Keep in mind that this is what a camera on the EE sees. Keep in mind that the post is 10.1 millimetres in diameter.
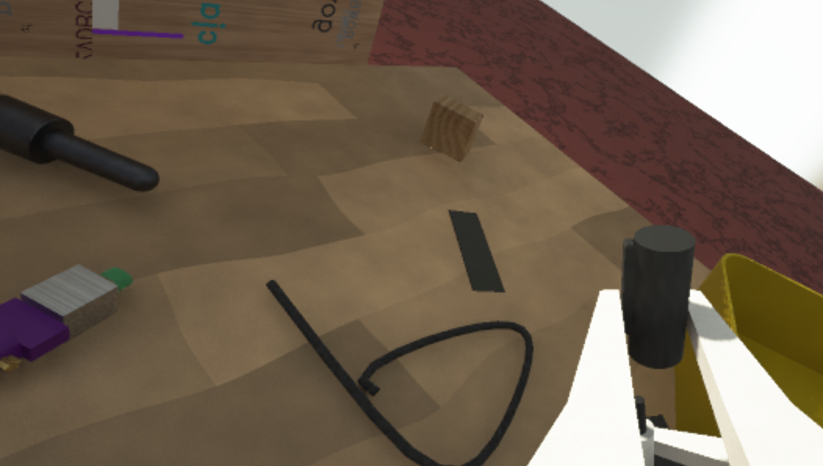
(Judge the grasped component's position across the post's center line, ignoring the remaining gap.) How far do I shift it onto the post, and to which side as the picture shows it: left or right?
3.6 mm to the left
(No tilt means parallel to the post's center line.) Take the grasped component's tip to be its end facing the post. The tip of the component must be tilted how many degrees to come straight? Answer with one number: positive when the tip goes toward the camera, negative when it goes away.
+2°
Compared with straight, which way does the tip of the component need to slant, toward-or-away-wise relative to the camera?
Toward the camera
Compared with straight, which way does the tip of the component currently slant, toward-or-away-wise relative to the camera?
Away from the camera
